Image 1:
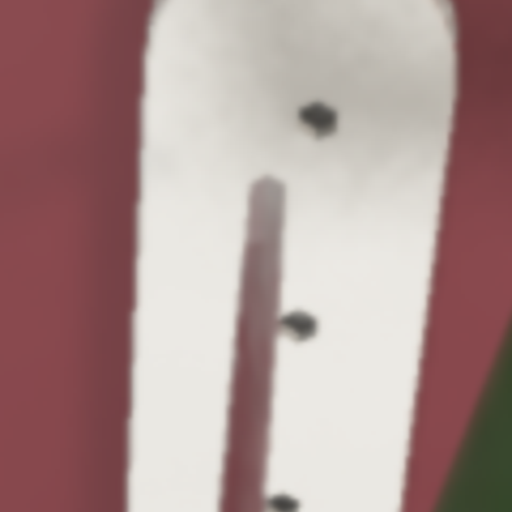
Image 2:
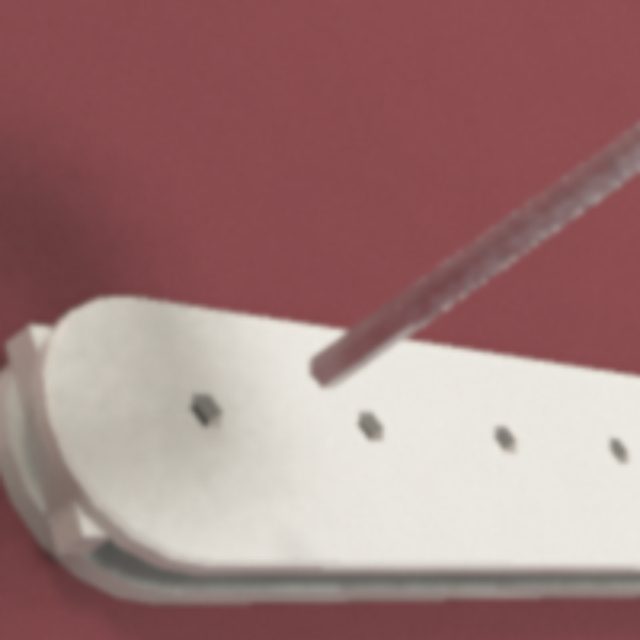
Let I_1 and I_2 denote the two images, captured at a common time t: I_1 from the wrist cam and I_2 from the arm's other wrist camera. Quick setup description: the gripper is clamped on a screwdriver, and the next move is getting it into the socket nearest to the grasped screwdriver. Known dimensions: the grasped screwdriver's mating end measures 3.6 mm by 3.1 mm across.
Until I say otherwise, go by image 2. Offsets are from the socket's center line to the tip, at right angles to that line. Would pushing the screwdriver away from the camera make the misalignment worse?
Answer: No
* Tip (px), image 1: (268, 191)
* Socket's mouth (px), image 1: (317, 120)
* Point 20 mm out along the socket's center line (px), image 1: (309, 253)
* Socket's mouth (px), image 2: (206, 410)
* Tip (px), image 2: (320, 374)
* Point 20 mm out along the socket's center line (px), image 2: (384, 283)
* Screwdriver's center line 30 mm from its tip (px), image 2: (590, 181)
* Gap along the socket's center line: 11 mm
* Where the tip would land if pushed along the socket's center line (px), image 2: (218, 447)
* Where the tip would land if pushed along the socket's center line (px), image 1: (274, 117)
